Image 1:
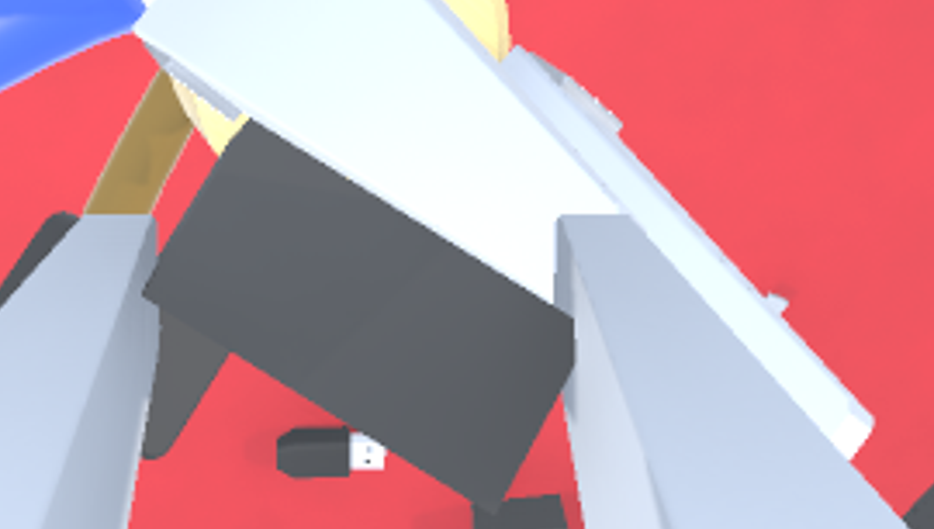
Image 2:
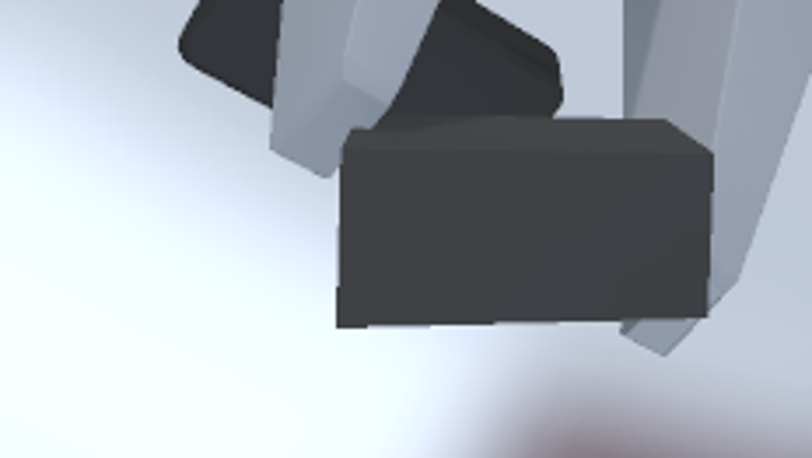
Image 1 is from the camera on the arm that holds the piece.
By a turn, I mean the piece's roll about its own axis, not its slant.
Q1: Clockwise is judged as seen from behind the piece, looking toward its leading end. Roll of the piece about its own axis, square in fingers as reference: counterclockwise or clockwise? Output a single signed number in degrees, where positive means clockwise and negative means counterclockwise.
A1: 31.1
